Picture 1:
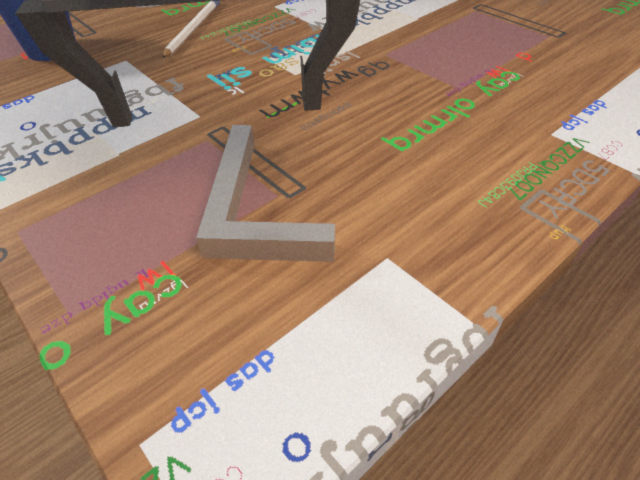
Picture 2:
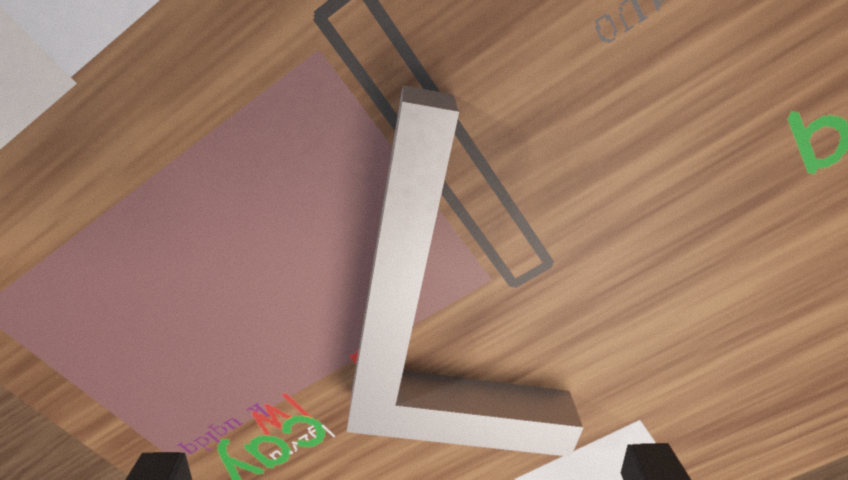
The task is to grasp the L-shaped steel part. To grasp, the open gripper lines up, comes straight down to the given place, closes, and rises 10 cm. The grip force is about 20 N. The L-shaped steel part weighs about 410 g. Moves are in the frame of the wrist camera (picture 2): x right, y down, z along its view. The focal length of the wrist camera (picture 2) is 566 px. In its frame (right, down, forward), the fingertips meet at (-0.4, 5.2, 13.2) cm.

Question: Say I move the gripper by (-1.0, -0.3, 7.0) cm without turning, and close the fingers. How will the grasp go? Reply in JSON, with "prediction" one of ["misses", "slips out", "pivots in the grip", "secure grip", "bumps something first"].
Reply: {"prediction": "secure grip"}
